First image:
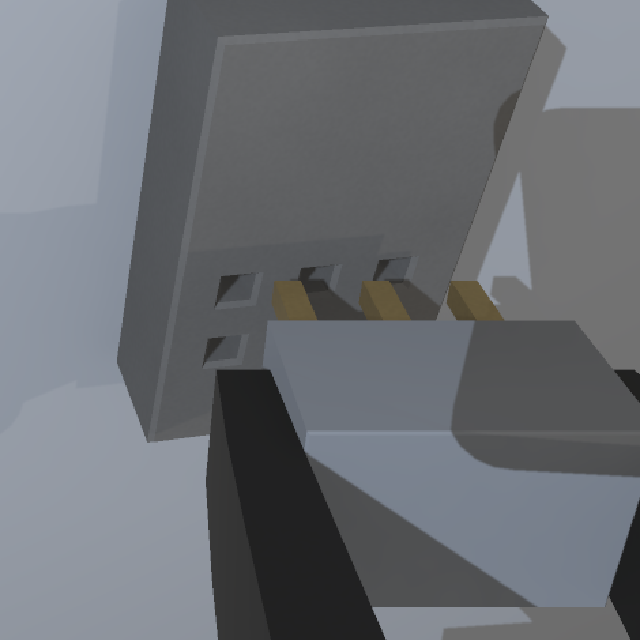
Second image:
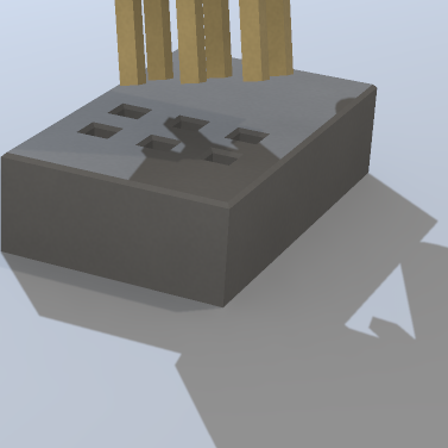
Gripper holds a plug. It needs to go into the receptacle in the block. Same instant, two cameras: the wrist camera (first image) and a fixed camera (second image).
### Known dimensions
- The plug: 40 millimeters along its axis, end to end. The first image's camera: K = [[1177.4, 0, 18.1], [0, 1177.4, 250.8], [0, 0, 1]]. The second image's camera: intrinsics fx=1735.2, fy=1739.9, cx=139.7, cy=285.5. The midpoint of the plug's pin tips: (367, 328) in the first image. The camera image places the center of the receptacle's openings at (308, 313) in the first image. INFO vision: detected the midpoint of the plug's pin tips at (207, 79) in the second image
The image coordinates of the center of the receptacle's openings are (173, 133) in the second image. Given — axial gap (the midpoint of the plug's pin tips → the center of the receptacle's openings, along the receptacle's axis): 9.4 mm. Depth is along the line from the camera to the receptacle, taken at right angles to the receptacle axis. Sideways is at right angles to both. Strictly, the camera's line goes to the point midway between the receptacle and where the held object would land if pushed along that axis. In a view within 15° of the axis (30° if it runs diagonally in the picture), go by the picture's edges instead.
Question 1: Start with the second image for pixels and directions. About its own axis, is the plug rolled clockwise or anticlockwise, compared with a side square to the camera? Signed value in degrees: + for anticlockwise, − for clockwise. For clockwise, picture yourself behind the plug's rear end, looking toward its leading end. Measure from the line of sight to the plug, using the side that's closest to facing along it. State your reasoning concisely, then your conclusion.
Across its leading end, its midline runs from (138, 82) to (278, 77)
Square to the camera, that would run from (131, 84) to (283, 75)
So it's rolled about 23° clockwise
Answer: -23
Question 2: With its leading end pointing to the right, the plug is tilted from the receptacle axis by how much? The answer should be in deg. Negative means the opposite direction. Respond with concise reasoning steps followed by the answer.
Leading end at (207, 79)
10 mm back along its center line: (203, 24)
If it were straight, that would be at (210, 26)
The difference has a component of 6.1 px to the left
At about 5.56 px/mm, that's 6.1 / 5.56 = 1.1 mm
Its rear end leans asin(1.1 / 10) = 6° that way, so its leading end points to the right
Answer: 6
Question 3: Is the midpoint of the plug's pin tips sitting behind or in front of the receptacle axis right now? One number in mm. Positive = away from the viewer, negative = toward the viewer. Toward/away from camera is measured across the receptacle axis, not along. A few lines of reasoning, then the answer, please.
The second image: leading end at (207, 79), receptacle at (173, 133)
The first image: leading end at (367, 328), receptacle at (308, 313)
Let g be the gap along the axis, d the offset away from the second image's camera, and s the offset to the right in the second image
s ≈ 5.5 mm
In the second image it looks 9.9 mm out along the axis: 0.94 g + 0.35 d = 9.9
In the first image it looks 5.7 mm out along the axis: 0.76 g - 0.64 d + 0.09 s = 5.7
Solving: g = 9.4 mm, d = 3.0 mm
Answer: 3.0
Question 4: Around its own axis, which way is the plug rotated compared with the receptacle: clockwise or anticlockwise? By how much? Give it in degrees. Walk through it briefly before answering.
Across its leading end, its midline runs from (138, 82) to (278, 77)
Matched to the receptacle, that would run from (139, 82) to (277, 77)
So it's rolled about 2° anticlockwise
Answer: Anticlockwise, 2°
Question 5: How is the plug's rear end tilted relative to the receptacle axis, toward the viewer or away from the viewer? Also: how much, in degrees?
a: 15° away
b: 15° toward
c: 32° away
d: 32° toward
a
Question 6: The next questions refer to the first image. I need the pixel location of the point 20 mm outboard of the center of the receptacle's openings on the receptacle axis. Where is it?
(366, 413)
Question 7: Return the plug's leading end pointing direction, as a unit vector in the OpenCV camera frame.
[0.00, -0.48, 0.88]
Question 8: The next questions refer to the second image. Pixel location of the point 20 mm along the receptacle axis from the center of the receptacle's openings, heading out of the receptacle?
(178, 26)
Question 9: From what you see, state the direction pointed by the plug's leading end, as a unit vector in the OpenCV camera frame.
[0.06, 0.98, 0.18]
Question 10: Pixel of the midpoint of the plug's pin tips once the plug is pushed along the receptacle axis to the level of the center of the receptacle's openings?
(204, 128)
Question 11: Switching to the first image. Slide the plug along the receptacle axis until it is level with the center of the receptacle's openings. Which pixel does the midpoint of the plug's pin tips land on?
(340, 285)
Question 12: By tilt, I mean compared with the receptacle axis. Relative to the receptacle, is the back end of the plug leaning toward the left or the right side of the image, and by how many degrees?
Toward the left side, 4 degrees
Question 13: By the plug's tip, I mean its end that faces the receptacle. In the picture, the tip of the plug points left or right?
right
